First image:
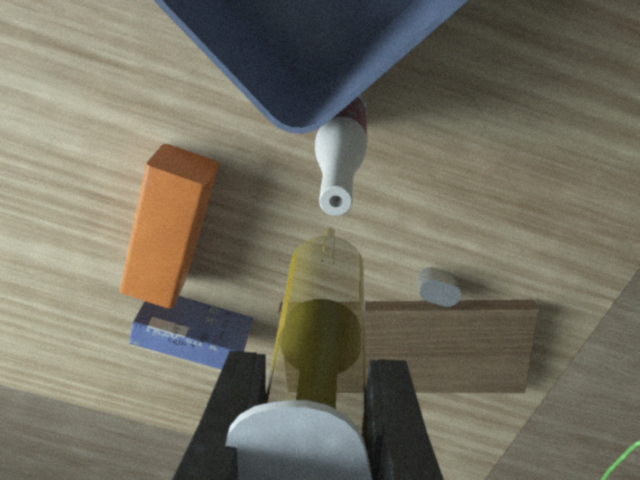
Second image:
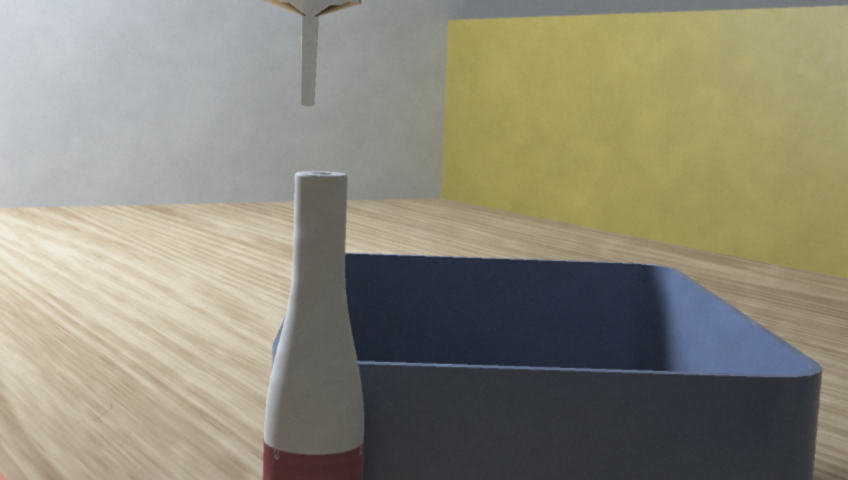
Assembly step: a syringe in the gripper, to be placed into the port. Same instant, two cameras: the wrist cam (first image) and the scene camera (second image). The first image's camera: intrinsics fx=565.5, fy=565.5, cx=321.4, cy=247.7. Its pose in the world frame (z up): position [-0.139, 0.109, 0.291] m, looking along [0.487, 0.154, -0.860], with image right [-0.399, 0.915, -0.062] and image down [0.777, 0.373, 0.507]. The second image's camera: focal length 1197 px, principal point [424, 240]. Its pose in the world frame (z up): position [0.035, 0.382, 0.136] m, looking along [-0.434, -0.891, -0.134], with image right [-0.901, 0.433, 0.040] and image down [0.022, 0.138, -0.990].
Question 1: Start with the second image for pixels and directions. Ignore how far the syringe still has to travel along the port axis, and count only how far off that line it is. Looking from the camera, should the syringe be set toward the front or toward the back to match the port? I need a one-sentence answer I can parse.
It should be set toward the back.
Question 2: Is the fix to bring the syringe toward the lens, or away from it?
Away from the lens, 1.8 mm.
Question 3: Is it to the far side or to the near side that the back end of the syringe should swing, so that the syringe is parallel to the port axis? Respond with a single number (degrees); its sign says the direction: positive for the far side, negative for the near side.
0.5
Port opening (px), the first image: [335, 201]
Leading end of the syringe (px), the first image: [330, 231]
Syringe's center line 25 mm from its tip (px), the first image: [326, 273]
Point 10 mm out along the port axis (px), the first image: [334, 214]
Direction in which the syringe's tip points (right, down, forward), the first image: [0.05, -0.51, 0.86]
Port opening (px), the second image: [321, 173]
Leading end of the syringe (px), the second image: [307, 105]
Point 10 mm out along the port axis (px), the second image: [322, 127]
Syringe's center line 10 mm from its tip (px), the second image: [308, 58]
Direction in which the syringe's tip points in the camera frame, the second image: [-0.04, 0.99, 0.14]
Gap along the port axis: 14.7 mm
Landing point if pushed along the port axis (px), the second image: [305, 173]
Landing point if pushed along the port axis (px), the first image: [332, 211]
